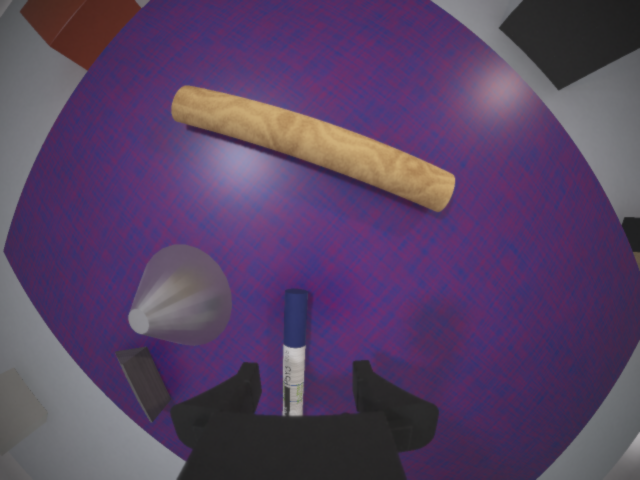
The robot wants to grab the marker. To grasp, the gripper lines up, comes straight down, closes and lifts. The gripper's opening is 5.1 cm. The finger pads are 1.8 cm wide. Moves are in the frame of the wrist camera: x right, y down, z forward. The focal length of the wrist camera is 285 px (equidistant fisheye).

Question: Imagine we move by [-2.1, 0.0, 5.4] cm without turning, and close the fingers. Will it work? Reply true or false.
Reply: true
